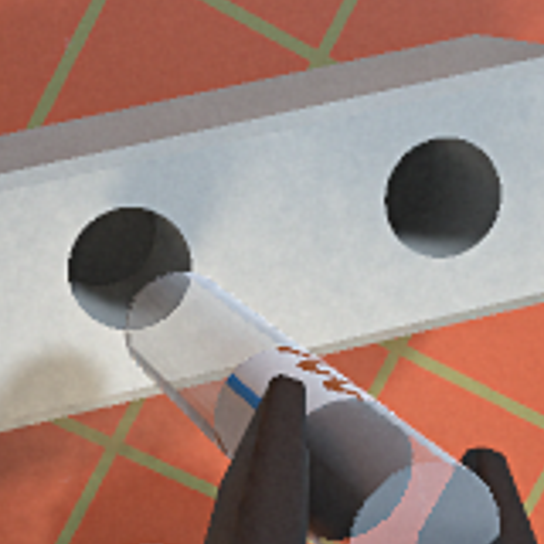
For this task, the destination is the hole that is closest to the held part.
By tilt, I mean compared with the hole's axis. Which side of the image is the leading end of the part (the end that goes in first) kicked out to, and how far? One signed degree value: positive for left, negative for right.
7.7°

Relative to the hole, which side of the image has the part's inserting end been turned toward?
Left

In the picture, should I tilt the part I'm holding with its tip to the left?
No

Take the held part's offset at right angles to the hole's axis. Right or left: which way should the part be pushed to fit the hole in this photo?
It should be pushed to the left.

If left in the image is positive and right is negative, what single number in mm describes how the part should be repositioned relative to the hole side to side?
+2.2 mm

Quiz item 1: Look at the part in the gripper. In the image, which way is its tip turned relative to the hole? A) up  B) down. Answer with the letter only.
A

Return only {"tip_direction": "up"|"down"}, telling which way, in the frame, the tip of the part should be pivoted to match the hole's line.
{"tip_direction": "down"}

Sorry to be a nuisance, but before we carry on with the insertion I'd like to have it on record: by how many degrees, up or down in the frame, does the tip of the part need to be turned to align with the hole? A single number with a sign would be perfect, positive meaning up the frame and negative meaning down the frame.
-3.1°

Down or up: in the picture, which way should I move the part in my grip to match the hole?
up

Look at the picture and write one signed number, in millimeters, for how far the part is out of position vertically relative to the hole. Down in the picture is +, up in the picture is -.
+2.5 mm
